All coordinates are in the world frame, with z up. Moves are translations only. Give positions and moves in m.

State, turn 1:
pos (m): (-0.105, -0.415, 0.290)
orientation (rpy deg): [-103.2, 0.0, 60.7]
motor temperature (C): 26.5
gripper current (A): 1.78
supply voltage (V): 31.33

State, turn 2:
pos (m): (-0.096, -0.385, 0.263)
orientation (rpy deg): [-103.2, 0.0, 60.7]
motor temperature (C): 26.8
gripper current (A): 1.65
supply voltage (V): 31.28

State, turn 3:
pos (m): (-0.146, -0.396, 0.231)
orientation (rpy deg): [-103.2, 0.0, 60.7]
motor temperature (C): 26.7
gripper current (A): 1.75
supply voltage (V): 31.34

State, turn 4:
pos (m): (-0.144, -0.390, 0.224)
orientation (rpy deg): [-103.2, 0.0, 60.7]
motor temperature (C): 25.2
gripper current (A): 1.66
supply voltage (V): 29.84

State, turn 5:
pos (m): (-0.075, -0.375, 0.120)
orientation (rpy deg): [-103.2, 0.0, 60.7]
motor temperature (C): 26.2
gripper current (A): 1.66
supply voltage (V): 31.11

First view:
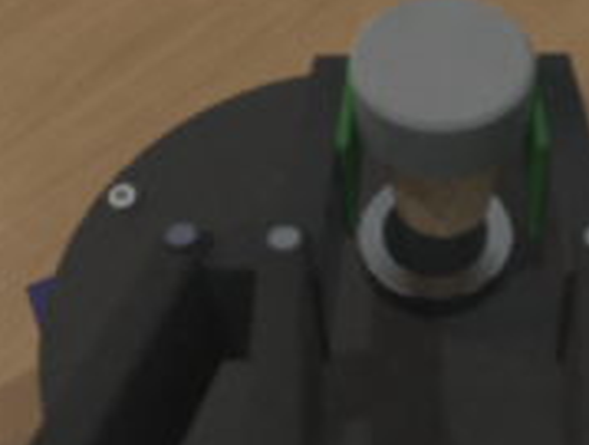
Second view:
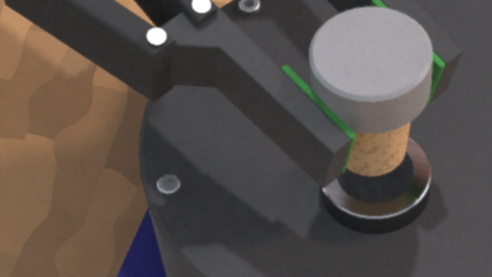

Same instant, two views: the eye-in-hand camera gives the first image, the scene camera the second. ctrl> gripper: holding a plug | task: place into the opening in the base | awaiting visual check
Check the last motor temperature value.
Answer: 26.2 C

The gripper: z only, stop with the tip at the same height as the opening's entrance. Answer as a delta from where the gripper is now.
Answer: (0.000, 0.000, -0.013)

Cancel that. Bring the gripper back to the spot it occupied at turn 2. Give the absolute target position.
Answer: (-0.096, -0.385, 0.263)

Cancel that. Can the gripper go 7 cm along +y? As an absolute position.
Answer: (-0.075, -0.305, 0.120)
